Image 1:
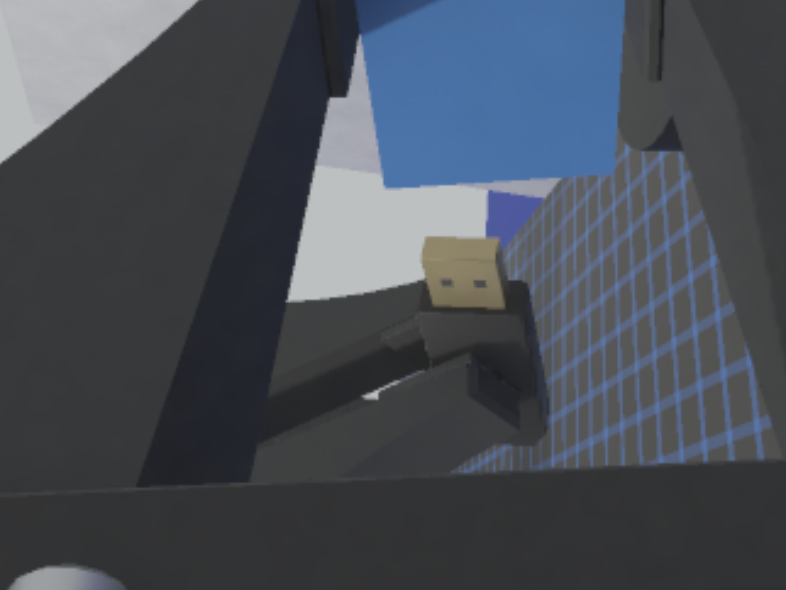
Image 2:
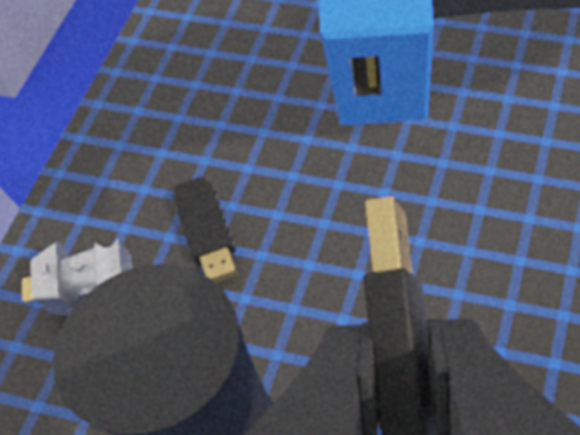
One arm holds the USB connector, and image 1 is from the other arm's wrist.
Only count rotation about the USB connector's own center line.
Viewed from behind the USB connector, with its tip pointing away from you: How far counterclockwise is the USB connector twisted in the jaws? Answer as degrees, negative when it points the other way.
10
